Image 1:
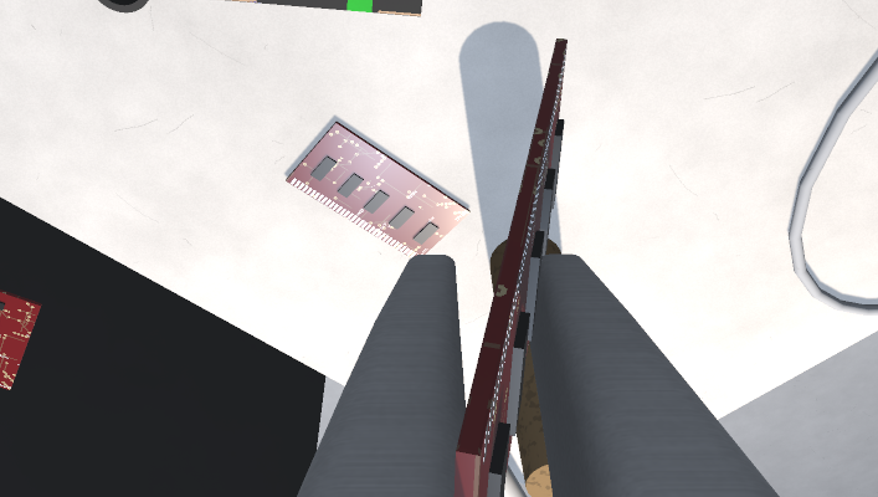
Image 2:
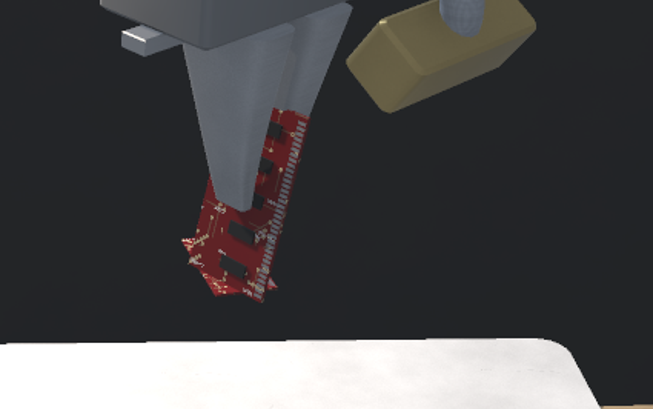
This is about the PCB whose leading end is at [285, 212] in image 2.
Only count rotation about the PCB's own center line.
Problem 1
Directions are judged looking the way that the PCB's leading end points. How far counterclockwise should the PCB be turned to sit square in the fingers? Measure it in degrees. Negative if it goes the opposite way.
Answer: -13.7
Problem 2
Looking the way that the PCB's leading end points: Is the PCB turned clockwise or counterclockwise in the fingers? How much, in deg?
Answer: 13.7° counterclockwise
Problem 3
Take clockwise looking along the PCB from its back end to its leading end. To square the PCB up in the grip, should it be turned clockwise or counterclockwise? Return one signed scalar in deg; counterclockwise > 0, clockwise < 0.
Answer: -13.7
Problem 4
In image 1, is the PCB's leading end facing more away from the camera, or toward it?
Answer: Toward
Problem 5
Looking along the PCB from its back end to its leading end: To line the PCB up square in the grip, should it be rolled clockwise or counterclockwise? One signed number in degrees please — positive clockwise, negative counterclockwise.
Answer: 13.7
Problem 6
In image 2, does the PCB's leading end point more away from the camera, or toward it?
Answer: Toward
